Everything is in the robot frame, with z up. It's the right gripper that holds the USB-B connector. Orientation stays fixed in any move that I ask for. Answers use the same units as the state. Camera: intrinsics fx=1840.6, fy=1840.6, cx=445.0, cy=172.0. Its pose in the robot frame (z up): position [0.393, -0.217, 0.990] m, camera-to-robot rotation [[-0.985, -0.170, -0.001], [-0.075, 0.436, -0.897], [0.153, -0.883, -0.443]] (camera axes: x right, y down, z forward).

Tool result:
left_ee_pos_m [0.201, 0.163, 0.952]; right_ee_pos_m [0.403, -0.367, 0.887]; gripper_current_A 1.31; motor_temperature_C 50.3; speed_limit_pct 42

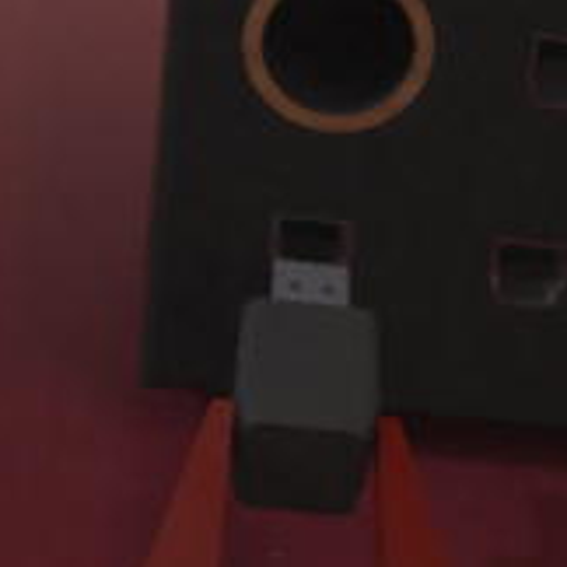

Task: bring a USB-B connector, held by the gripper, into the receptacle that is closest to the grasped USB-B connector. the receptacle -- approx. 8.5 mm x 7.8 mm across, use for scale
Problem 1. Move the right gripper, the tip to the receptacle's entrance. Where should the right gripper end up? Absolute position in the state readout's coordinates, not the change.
[0.404, -0.376, 0.887]

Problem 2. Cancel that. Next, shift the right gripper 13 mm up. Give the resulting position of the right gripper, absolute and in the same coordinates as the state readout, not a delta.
[0.403, -0.367, 0.900]
